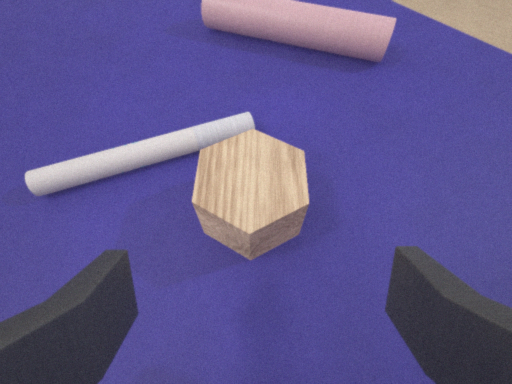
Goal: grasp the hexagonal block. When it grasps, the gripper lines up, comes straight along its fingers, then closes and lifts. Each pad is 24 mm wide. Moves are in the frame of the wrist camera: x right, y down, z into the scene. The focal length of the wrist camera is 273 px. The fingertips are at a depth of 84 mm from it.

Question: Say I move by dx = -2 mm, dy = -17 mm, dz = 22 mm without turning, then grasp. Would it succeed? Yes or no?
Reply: No
